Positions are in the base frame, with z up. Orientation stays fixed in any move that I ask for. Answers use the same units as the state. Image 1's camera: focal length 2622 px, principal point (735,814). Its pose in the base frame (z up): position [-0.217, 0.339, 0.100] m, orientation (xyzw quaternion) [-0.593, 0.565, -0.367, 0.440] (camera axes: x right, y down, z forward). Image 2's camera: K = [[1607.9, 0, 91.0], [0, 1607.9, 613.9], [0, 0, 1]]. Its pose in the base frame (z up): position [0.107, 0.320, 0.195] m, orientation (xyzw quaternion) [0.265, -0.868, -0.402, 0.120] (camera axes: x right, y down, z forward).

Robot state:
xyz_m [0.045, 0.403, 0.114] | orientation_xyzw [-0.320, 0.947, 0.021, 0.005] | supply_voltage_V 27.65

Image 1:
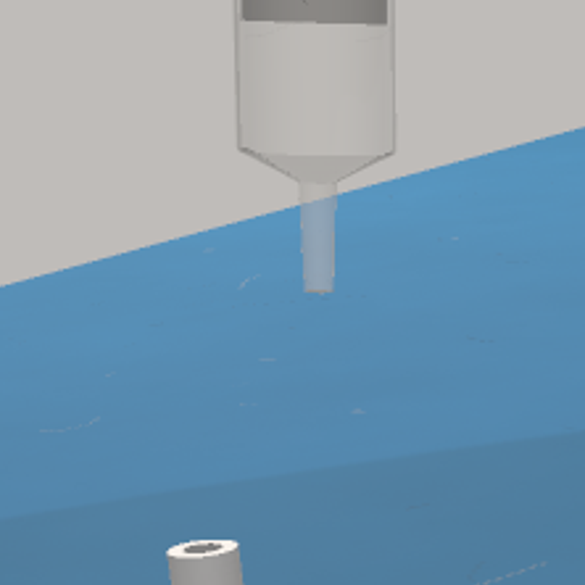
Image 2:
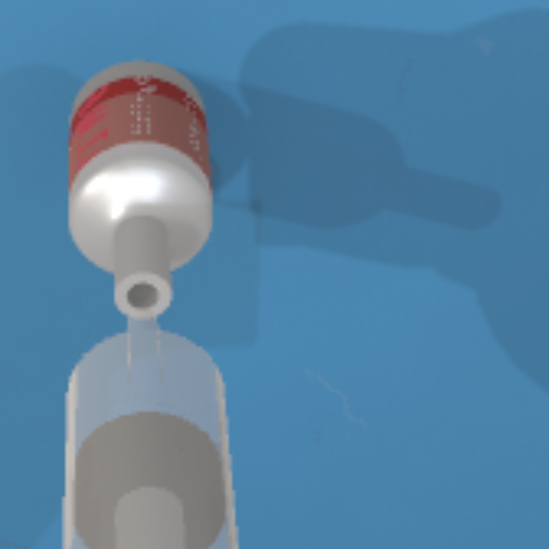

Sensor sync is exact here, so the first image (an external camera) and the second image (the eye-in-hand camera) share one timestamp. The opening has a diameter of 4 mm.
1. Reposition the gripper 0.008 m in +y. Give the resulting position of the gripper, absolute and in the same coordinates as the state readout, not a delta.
[0.045, 0.411, 0.114]
